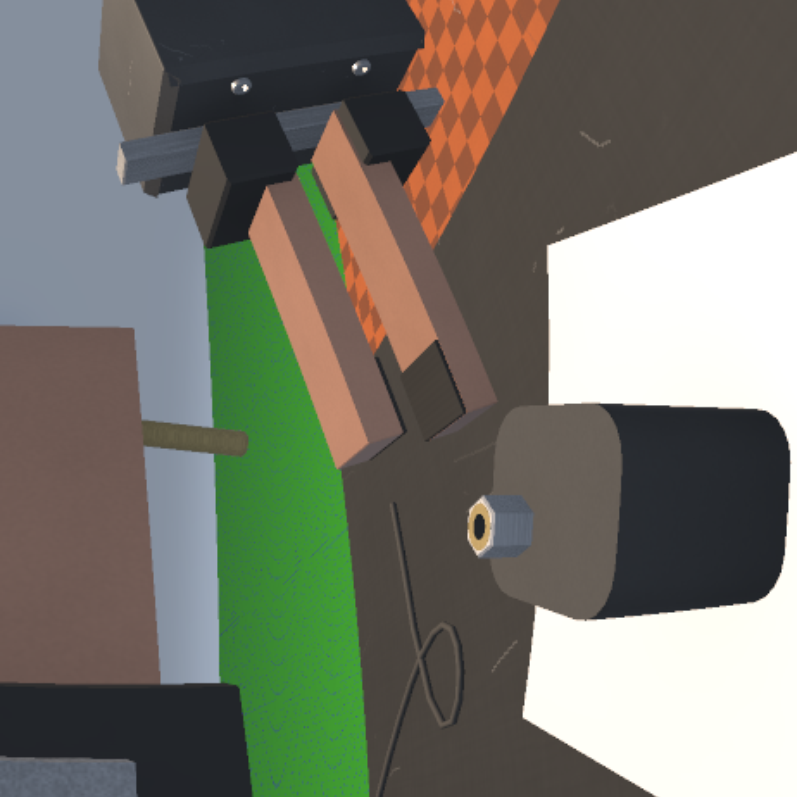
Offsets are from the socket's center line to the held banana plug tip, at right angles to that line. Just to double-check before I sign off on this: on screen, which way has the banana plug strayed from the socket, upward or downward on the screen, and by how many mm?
Upward, 12.7 mm
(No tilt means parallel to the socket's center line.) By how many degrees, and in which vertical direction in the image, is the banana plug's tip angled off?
4° down
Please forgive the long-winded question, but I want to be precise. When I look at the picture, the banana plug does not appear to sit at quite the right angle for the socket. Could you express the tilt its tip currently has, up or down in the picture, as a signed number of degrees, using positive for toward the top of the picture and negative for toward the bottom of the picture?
-4°
